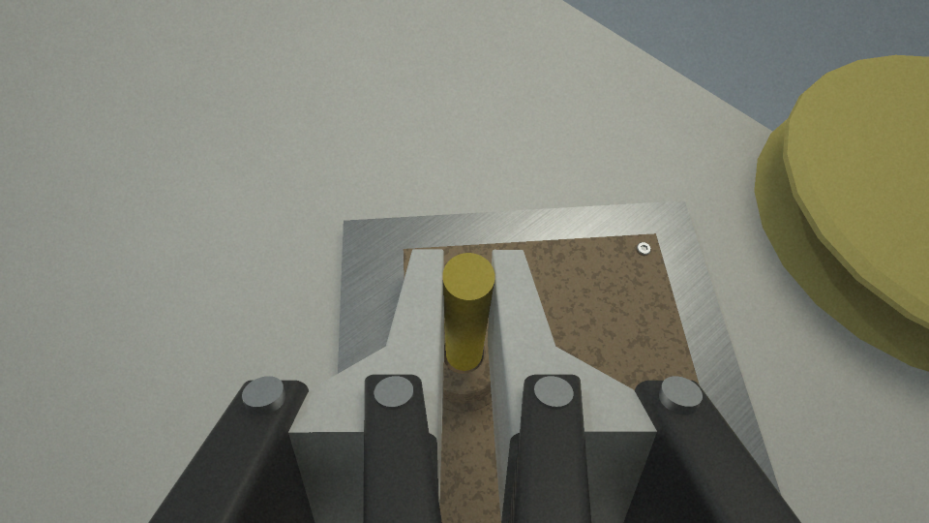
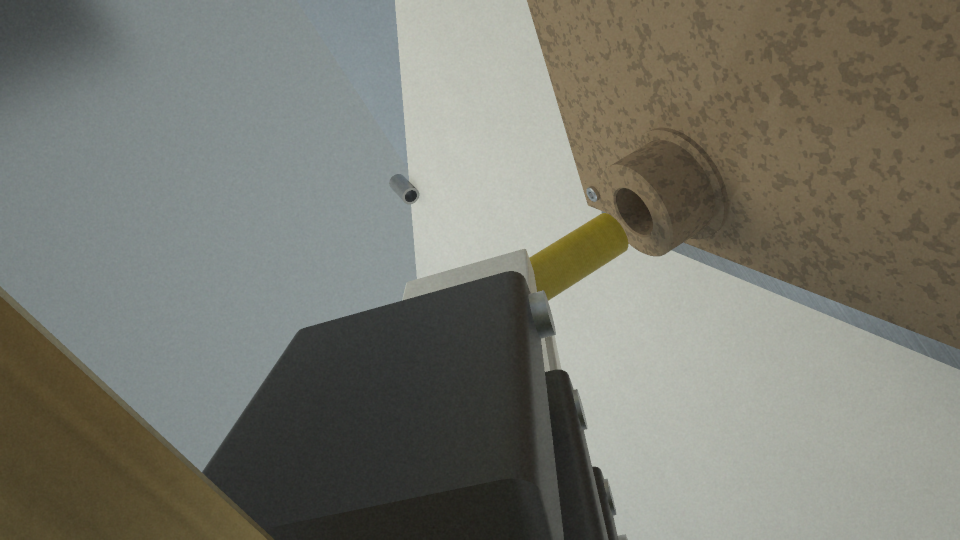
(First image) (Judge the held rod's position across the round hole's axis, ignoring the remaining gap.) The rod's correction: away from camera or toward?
Away from the camera.
